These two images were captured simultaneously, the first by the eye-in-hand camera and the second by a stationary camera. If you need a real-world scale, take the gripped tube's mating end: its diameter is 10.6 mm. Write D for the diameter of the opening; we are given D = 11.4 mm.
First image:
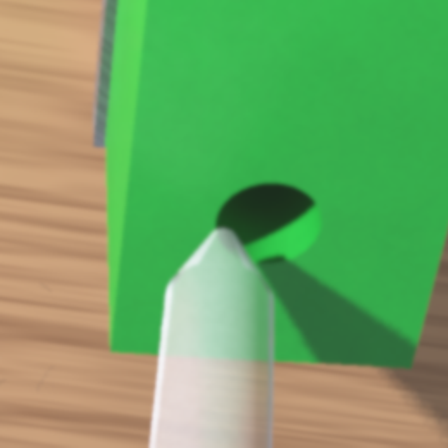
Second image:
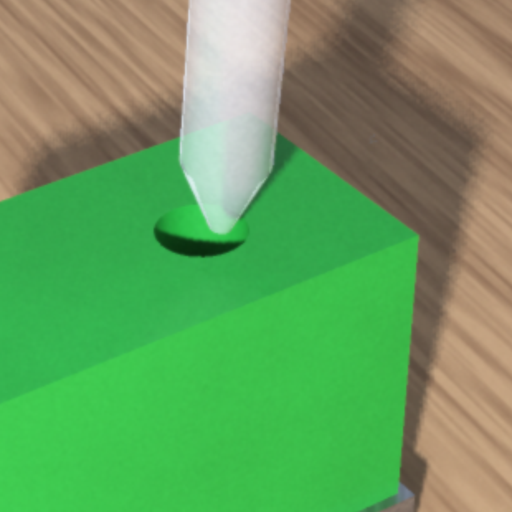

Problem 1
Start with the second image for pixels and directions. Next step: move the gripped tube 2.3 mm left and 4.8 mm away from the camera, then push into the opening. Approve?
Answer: No. Tilt the gripped tube's back end 4° left and 6° away from the camera, pivoting on its tip. Then make that move, and guide it straight in.
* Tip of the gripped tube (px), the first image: (223, 238)
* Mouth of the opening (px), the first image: (268, 223)
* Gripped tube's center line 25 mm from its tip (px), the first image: (212, 423)
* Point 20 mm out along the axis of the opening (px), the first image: (293, 364)
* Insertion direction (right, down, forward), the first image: [0.02, -0.50, 0.87]
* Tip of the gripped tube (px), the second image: (220, 226)
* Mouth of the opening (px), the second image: (201, 230)
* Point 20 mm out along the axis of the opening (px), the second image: (200, 78)
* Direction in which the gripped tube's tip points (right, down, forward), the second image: [-0.04, 0.65, 0.76]
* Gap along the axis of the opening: 3.6 mm
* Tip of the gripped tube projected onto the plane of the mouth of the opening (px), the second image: (220, 252)
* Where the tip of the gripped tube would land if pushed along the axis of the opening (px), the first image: (220, 215)
